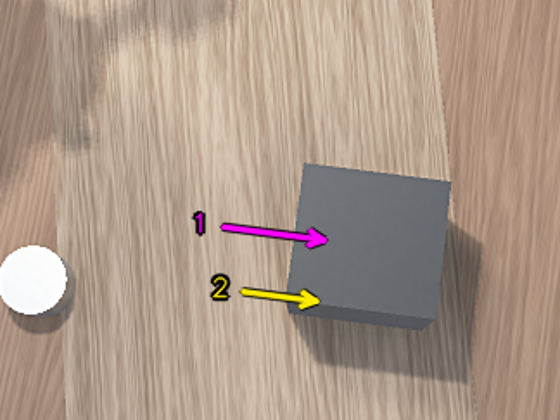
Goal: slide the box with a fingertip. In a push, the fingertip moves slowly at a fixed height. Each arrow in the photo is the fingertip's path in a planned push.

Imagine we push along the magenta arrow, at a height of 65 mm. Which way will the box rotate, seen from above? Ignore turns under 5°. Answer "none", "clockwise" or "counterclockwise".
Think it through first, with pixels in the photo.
The push goes from (223, 227) to (323, 239).
In the photo, it goes mostly right.
The center of mass is at (365, 251). Projected to the push's height, it's at (368, 243).
The push's line passes through the center of mass.
Pushing right, through the center of mass, slides it with almost no turn.
Answer: none
